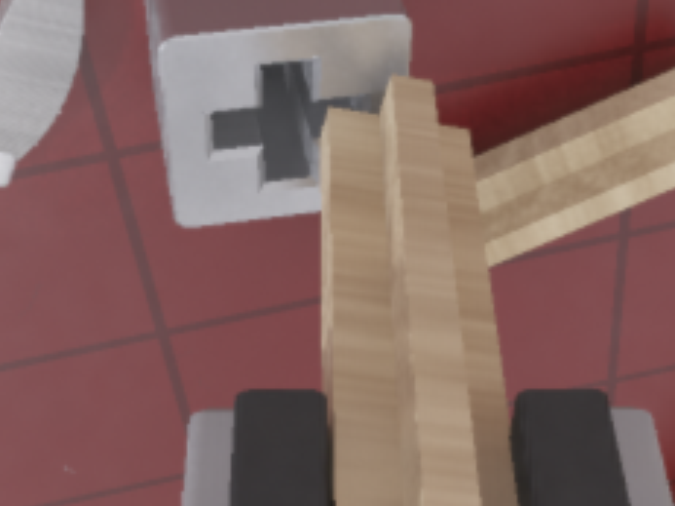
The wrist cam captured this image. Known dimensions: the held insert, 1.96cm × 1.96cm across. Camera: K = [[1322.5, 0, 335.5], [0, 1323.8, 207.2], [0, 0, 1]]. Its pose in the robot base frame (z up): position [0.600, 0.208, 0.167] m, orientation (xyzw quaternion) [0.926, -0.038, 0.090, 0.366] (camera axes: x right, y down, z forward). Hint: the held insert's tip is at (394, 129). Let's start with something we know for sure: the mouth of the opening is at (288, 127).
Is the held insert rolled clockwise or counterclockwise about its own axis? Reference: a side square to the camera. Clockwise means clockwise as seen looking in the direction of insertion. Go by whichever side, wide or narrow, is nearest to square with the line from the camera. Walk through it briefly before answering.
Across its tip, its midline runs from (331, 119) to (455, 139)
Square to the camera, that would run from (330, 134) to (458, 124)
So it's rolled about 17° clockwise
Final answer: Clockwise
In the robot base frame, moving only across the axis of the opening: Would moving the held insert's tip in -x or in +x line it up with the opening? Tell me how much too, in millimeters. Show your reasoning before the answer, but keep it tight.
Move right ≈ -13.7 mm, along [0.97, 0.23, 0.00]
Move away from the camera ≈ -4.1 mm, along [0.23, -0.97, 0.00]
x: -13.7 × 0.97 + -4.1 × 0.23 = -14.2 mm
Final answer: 14.2 mm -x
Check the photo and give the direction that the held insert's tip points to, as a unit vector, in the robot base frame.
[0.18, -0.01, -0.98]
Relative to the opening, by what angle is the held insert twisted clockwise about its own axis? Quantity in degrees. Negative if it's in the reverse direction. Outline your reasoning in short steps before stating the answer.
Across its tip, its midline runs from (331, 119) to (455, 139)
Matched to the opening, that would run from (329, 129) to (458, 129)
So it's rolled about 12° clockwise
Final answer: 12
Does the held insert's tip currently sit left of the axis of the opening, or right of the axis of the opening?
Right
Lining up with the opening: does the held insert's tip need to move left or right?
Left
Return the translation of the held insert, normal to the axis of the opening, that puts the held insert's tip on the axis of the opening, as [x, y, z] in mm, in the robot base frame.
[-14.3, 0.8, 0.0]
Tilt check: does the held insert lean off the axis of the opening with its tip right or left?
Right
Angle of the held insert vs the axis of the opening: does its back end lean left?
Yes
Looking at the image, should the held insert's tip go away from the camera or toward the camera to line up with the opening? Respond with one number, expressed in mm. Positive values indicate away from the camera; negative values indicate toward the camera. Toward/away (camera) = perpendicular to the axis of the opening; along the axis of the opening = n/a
-4.1
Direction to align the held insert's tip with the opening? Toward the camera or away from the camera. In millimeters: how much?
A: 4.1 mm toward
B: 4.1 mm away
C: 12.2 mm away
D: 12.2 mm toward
A
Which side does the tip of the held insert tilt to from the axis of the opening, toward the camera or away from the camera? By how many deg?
3 degrees away
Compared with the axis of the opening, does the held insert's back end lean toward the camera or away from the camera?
Toward
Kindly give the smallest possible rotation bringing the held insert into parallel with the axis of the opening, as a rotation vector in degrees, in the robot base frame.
[1, 10, 0]
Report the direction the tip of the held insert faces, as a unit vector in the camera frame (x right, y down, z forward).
[-0.01, -0.67, 0.74]
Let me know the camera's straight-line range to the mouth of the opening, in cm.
18.2 cm
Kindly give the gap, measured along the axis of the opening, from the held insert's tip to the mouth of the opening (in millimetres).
2.3
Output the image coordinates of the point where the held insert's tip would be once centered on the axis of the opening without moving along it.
(291, 138)
